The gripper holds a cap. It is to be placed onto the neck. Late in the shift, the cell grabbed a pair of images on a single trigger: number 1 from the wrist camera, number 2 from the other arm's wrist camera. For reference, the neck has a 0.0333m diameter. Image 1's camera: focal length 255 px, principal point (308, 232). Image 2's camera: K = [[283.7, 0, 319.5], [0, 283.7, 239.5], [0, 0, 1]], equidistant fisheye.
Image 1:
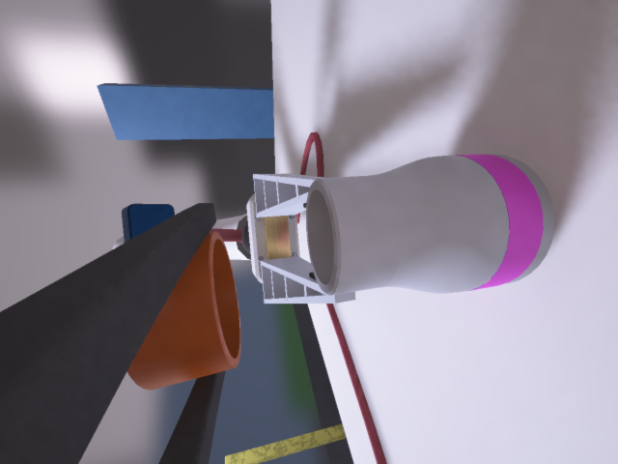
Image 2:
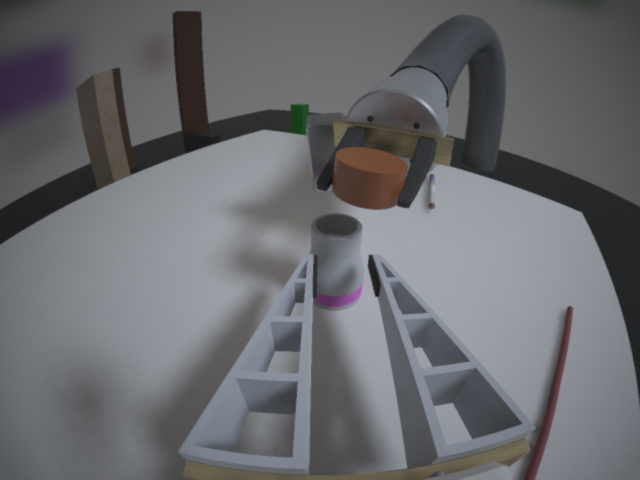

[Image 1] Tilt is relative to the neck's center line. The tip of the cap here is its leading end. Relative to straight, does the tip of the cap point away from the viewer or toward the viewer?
toward

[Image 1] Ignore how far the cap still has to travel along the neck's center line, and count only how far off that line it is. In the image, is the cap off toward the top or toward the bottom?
Bottom

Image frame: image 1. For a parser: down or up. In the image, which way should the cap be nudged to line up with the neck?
up

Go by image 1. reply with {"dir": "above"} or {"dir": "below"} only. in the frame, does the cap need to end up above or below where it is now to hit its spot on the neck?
{"dir": "above"}

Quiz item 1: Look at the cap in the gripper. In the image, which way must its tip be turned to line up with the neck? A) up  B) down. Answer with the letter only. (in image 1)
B

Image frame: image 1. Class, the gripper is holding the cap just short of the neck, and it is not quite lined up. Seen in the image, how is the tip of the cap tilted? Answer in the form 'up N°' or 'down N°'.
up 4°

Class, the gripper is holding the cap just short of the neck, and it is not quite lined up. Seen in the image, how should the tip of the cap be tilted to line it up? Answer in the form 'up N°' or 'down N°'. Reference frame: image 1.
down 4°

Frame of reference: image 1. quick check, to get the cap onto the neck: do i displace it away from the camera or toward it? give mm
toward the camera, 11.1 mm

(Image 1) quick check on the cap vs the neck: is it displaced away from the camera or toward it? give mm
away from the camera, 11.1 mm

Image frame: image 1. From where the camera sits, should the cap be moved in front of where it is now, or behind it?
in front
